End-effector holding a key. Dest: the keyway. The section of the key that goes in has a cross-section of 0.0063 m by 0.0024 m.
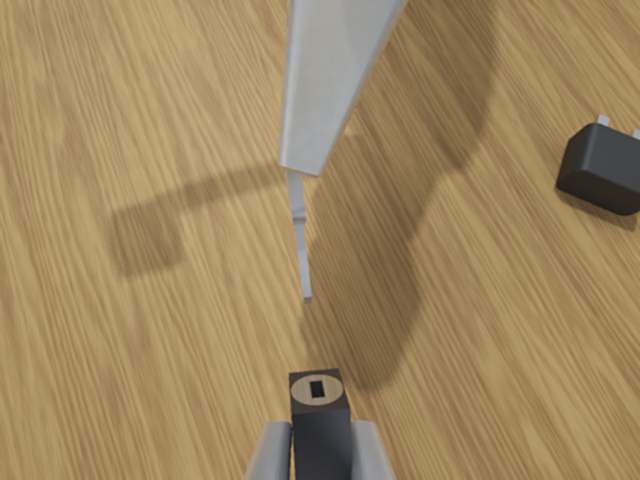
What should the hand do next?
Tilt the key's rear end 4 deg to the right, pivoting on its leading end. Move the key 1.4 mm to the right and 26.0 mm nearer to the camera. Then slide it straight in.

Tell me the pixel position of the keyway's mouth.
[317, 389]

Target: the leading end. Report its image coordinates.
[307, 302]

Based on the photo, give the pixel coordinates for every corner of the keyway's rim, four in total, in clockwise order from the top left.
[309, 381], [321, 380], [325, 397], [311, 398]

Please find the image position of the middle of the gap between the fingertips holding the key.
[295, 169]

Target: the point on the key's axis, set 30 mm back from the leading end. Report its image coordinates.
[295, 200]

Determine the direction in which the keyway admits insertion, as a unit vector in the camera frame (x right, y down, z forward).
[0.04, 0.97, 0.22]

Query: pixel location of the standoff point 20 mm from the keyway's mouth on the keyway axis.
[313, 309]

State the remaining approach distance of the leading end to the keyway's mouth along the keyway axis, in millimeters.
11.4 mm

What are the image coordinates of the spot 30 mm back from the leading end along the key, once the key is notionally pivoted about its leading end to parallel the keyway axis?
[302, 199]

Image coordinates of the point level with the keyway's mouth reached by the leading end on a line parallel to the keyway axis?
[309, 338]
